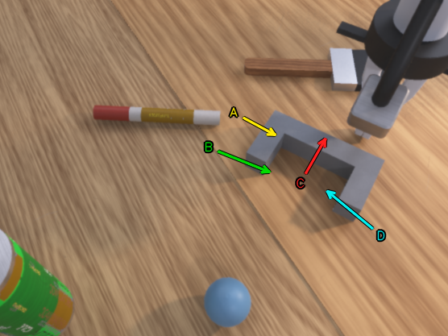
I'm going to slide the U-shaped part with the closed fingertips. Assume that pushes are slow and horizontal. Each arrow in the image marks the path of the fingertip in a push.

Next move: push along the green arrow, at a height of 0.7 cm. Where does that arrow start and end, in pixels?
From (218, 151) to (268, 171)

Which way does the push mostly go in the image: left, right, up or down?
right

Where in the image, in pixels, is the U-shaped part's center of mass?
(315, 157)

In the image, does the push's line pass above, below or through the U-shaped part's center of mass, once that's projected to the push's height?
Below it

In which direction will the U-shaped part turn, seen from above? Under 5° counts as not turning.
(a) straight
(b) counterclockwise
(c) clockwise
b
